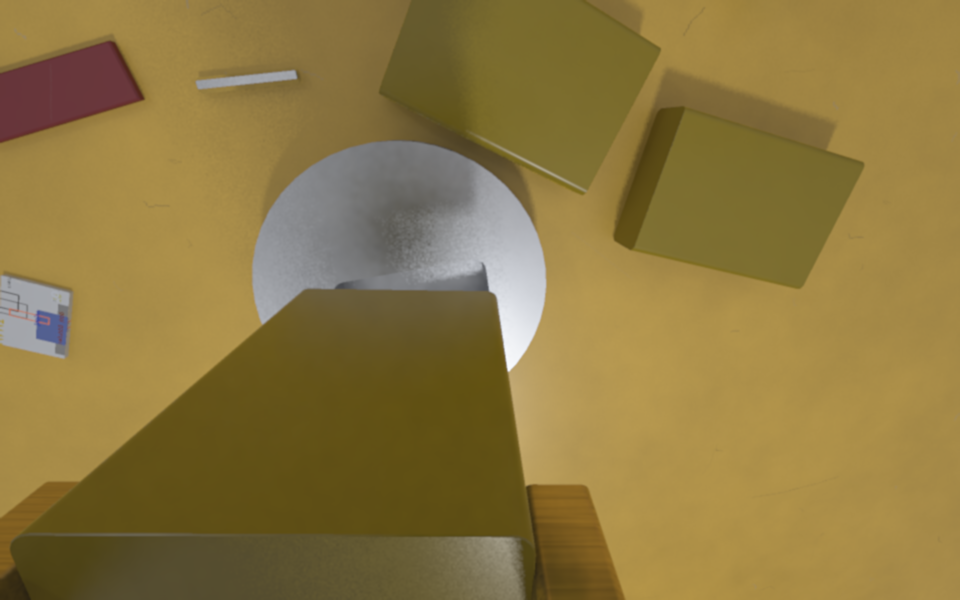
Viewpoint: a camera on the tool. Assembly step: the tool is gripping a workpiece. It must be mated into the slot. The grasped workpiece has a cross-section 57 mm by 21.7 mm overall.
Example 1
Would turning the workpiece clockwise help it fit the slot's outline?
No.
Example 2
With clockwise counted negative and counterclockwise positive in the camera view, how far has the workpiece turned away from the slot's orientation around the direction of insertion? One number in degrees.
-10°
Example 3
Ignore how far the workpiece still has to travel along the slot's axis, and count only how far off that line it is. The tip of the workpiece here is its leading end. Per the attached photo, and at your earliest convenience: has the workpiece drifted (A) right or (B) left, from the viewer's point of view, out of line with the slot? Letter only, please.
B
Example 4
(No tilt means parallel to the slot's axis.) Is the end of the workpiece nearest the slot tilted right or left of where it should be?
right
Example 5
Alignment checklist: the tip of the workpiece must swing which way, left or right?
left
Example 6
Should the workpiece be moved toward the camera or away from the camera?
away from the camera
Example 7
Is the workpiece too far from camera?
No
